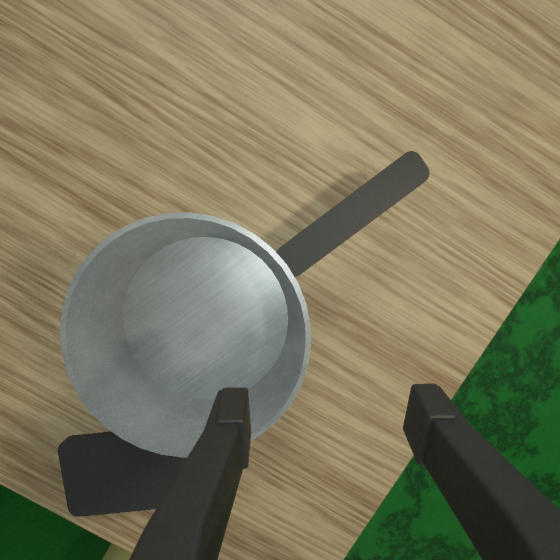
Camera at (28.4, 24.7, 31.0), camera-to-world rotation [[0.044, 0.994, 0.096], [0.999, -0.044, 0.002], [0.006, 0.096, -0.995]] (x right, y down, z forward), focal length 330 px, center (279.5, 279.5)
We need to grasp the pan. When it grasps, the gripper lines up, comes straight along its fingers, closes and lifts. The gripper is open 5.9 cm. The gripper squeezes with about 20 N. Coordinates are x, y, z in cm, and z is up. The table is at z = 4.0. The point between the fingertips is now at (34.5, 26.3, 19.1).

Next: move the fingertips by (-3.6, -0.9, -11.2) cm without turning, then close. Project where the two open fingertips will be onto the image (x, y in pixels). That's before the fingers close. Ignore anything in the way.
(248, 284) and (331, 282)

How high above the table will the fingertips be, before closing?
3.9 cm

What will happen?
It swings in the fingers, since they grip too far from its center of mass.

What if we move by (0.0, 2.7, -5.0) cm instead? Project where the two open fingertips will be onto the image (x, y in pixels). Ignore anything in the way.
(309, 361) and (420, 359)

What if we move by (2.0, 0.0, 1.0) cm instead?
(251, 479) and (418, 475)

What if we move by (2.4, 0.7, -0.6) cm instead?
(272, 457) and (418, 454)

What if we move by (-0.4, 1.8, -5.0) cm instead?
(291, 354) and (403, 352)

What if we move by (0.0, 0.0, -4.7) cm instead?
(257, 366) and (371, 363)

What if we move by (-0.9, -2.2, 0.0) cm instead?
(189, 391) and (346, 387)
